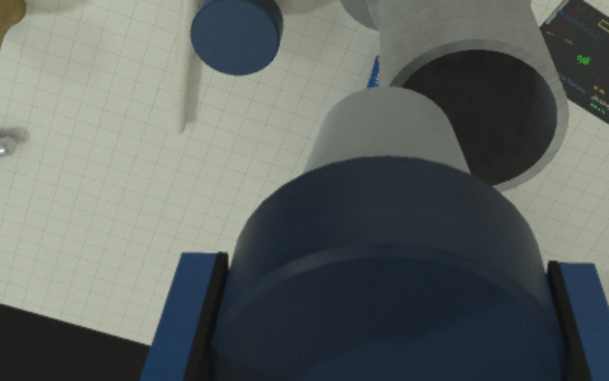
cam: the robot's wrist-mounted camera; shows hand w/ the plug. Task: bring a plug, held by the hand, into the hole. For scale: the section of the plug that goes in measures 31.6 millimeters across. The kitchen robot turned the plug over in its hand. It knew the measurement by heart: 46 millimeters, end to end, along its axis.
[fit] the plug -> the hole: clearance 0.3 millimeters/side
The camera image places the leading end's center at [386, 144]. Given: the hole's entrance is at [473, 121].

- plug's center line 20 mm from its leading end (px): [386, 227]
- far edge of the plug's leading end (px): [392, 198]
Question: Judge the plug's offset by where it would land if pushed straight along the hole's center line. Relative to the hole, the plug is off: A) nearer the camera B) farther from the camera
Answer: A
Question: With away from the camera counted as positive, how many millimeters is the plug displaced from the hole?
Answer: -3.3 mm
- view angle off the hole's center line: 37 deg
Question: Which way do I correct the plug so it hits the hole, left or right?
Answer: right
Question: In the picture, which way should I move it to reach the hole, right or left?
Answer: right
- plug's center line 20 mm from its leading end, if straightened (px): [386, 227]
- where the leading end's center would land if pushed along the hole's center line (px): [385, 114]
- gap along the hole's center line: 8.8 mm
